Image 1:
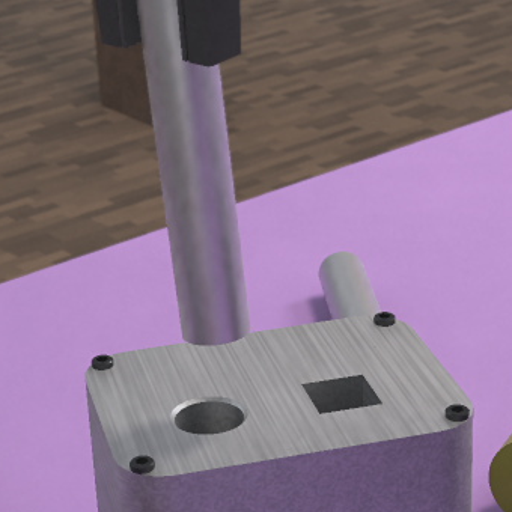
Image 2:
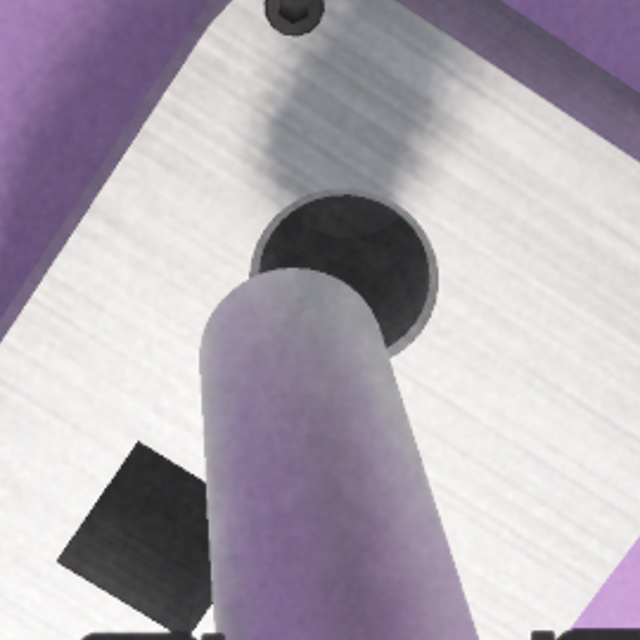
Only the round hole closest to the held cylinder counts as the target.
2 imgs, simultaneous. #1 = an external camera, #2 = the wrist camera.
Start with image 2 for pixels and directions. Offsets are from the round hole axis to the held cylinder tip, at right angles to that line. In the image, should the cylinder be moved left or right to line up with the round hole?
Right
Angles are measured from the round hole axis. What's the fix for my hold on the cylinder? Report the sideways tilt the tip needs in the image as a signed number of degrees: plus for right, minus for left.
6°
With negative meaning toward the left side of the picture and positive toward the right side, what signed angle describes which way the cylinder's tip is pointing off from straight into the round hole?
-6°
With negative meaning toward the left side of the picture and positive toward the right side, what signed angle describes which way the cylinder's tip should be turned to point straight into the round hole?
+6°
